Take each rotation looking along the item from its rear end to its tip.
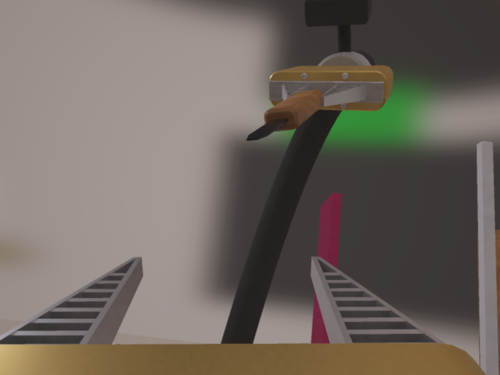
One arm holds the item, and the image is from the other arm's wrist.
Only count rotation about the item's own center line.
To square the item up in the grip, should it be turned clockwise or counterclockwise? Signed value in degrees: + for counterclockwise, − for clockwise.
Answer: +8.7
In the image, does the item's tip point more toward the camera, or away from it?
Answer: Toward
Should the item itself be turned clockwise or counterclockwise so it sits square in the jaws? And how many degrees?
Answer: Counterclockwise, 8.7°
